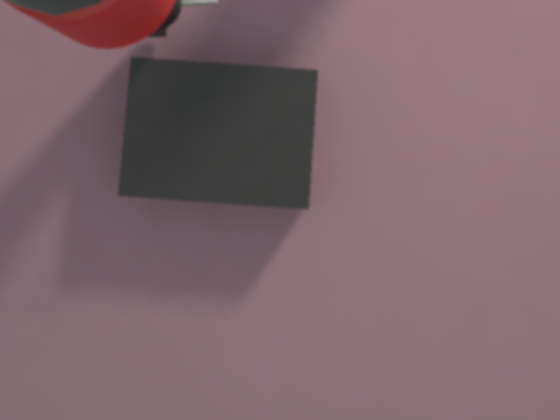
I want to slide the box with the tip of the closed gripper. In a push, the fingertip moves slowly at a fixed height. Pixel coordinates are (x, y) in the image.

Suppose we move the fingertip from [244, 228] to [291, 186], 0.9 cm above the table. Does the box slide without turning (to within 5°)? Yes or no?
No
